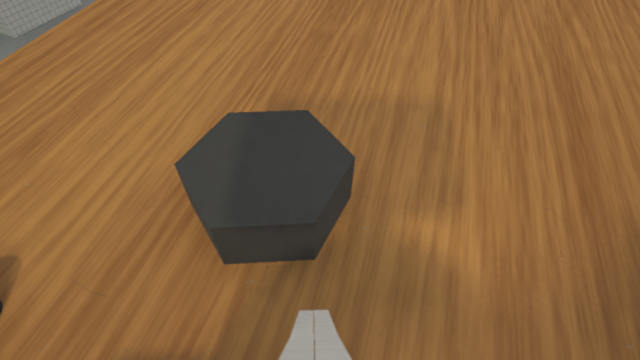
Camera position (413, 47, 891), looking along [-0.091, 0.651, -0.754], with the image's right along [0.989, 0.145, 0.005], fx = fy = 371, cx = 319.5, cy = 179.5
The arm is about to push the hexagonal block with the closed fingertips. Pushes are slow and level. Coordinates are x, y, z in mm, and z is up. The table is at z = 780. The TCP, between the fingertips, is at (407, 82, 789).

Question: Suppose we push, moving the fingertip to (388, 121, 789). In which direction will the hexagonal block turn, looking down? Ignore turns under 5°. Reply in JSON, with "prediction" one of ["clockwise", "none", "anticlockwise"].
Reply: {"prediction": "none"}

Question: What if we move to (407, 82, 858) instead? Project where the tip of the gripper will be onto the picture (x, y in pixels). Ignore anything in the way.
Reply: (310, 143)

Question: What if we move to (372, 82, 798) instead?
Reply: (181, 297)
